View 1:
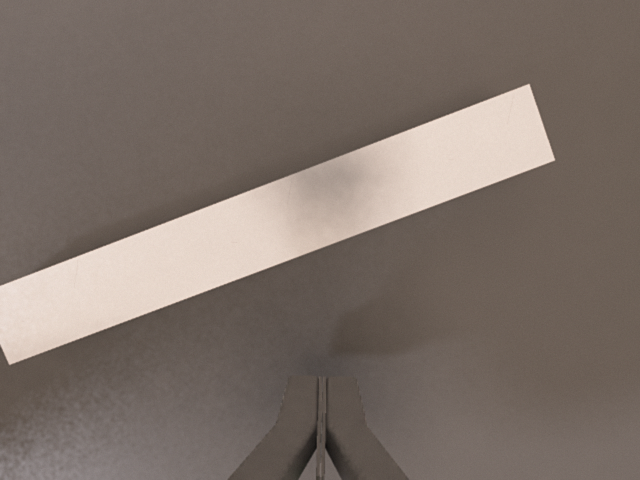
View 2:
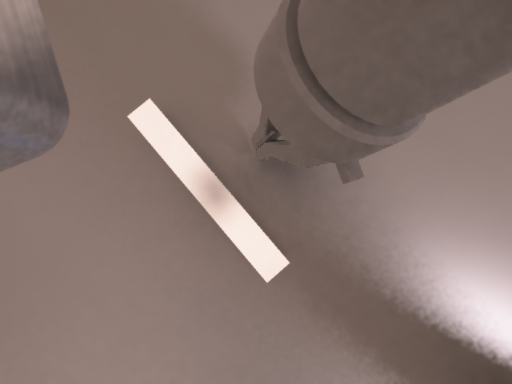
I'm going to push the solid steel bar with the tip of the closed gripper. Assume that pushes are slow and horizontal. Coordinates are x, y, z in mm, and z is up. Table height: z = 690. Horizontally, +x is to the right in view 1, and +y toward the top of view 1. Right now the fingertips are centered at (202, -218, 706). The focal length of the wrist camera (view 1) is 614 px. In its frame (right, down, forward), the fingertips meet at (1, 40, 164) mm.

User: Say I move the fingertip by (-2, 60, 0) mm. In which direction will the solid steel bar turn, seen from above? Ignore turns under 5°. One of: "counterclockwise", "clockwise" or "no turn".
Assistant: counterclockwise

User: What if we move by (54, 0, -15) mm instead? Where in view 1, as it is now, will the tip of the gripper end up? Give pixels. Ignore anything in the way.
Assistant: (508, 372)

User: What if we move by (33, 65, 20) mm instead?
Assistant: (470, 138)

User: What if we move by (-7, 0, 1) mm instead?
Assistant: (297, 391)
